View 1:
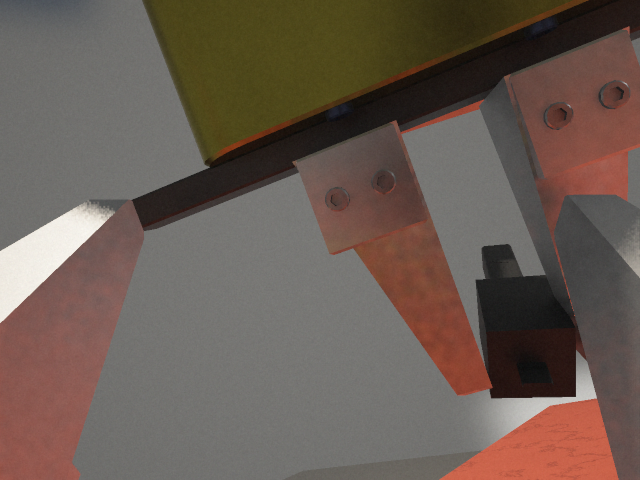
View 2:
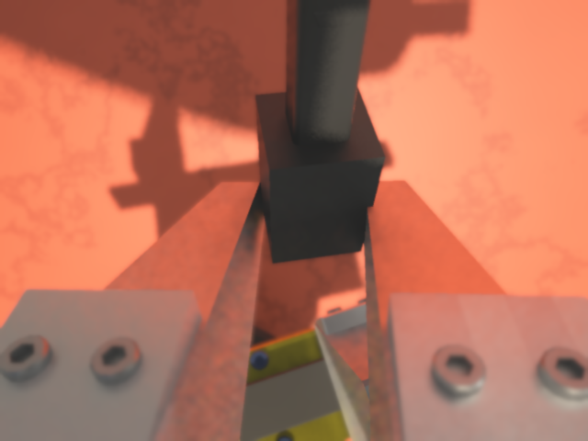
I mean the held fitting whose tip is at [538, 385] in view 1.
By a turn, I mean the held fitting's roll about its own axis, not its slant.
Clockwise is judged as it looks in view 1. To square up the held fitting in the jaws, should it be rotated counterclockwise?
yes

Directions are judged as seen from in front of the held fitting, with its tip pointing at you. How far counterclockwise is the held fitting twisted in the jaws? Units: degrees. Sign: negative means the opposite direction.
-13.0

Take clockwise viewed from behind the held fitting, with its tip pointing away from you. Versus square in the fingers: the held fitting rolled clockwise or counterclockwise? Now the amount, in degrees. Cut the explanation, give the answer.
13.0° counterclockwise

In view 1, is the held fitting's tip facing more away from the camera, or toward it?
toward

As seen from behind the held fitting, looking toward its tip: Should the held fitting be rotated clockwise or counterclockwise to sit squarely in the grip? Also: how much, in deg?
13.0° clockwise
